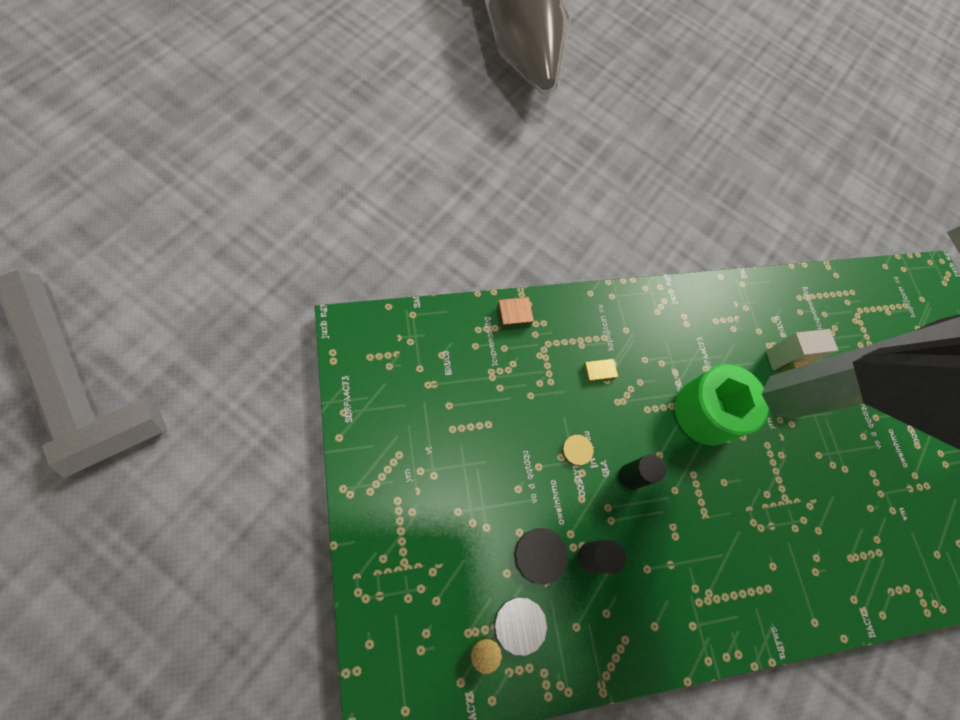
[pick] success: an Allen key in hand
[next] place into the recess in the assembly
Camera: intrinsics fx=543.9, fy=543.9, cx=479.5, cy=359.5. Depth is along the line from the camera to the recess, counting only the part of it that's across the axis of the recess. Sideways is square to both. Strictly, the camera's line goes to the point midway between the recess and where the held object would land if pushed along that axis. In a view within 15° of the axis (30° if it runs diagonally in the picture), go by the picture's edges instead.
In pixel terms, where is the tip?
(779, 397)
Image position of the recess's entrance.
(735, 397)
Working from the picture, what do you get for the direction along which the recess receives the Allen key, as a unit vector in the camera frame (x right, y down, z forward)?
[-0.12, 0.34, 0.93]
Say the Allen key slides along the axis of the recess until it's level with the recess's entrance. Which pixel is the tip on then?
(738, 415)
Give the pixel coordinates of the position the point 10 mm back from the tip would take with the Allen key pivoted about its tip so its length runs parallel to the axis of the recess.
(832, 374)
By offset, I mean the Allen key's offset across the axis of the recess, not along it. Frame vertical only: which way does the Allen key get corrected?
Toward the top
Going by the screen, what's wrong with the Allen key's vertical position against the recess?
It's low
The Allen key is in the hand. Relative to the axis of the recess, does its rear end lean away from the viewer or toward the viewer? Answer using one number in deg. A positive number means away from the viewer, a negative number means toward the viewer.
3
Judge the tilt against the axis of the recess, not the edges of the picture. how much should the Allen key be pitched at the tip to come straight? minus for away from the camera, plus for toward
-3°
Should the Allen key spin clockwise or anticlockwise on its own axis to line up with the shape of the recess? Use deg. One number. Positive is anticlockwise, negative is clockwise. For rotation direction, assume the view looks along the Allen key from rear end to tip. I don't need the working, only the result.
-16
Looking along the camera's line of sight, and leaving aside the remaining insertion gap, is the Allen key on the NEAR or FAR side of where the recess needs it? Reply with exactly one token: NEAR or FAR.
NEAR
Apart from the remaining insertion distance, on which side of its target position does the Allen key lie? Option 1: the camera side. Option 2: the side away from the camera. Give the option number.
1
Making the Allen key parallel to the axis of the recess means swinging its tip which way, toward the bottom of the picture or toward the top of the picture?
down
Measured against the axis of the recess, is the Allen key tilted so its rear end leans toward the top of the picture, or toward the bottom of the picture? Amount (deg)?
down, 7°
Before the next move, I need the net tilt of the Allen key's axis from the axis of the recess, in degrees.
8°
